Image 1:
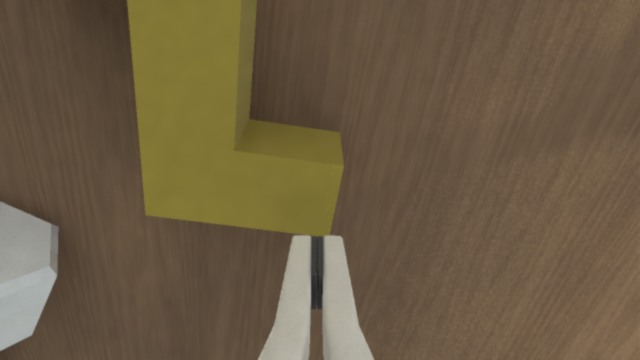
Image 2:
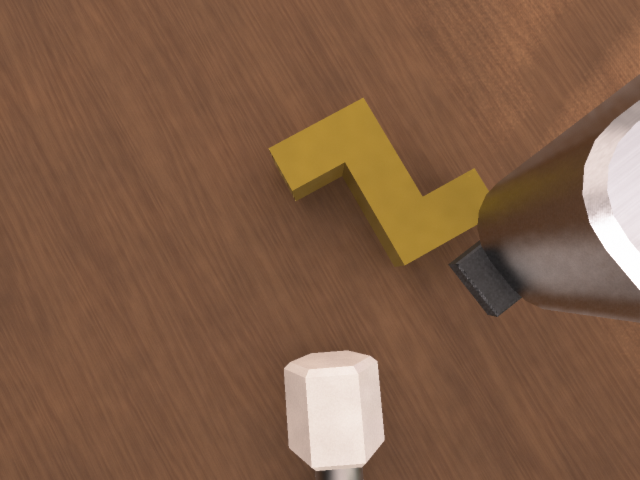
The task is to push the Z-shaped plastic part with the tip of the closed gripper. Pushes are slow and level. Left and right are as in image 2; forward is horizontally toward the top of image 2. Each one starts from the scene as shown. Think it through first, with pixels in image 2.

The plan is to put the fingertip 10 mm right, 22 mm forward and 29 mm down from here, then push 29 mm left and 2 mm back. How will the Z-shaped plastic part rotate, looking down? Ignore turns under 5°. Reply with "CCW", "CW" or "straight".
Center of mass: [379, 185]
Path: [492, 175] to [441, 179]
Looking along the push, its line passes 2 mm right of the center of mass.
That leaves almost no lever to turn it.
Answer: straight

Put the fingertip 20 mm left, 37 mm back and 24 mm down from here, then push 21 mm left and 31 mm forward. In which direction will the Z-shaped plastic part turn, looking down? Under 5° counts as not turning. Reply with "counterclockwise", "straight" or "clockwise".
Center of mass: [379, 185]
Path: [447, 280] to [407, 223]
The line of the push goes through the center of mass.
That leaves almost no lever to turn it.
Answer: straight

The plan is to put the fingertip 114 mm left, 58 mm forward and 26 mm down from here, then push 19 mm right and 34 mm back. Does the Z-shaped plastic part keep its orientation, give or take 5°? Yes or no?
Center of mass: [379, 185]
Path: [276, 115] to [308, 172]
Looking along the push, its line passes 31 mm right of the center of mass.
Pushing on the right turns it counterclockwise.
Answer: No

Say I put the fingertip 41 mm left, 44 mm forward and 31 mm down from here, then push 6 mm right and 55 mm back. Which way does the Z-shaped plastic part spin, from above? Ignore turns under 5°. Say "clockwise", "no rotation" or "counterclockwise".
Center of mass: [379, 185]
Path: [402, 140] to [413, 233]
Looking along the push, its line passes 17 mm left of the center of mass.
Pushing on the left turns it clockwise.
Answer: clockwise

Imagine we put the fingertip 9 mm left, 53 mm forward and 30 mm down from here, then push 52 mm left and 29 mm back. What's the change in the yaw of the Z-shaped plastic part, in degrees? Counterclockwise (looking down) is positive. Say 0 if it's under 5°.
Center of mass: [379, 185]
Path: [456, 125] to [368, 173]
Looking along the push, its line passes 10 mm right of the center of mass.
Pushing on the right turns it counterclockwise.
Answer: 15
